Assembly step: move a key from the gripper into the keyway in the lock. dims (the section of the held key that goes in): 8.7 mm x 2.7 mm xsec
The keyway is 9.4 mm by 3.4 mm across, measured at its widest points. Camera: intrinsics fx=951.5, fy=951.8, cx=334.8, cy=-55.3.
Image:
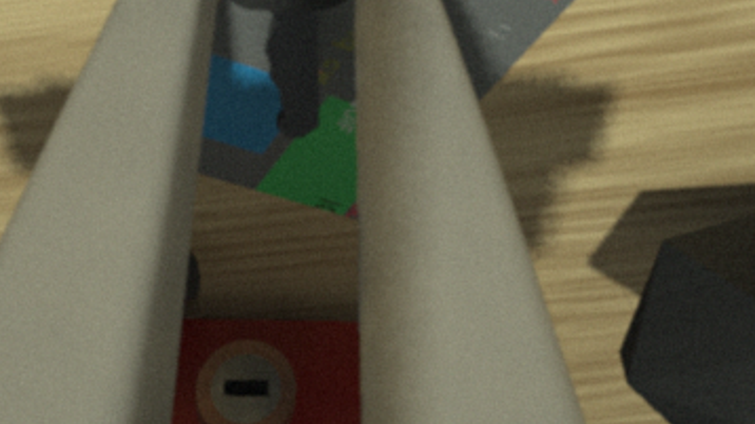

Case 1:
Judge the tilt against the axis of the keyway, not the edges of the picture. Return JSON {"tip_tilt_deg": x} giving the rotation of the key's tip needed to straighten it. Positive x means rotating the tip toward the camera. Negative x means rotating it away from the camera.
{"tip_tilt_deg": -3}
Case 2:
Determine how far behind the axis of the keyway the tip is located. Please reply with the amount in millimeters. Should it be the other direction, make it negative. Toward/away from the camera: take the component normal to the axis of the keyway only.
+16
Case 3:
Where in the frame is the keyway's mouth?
(246, 388)
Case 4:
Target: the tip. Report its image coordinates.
(295, 132)
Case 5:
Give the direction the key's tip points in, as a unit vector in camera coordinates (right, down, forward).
[0.01, 0.80, 0.61]
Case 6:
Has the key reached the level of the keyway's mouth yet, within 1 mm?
no
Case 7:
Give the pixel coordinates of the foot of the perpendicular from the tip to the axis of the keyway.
(252, 206)
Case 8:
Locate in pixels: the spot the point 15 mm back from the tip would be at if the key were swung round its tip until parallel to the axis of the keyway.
(299, 76)
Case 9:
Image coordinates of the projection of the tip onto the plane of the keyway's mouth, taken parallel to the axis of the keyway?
(281, 317)
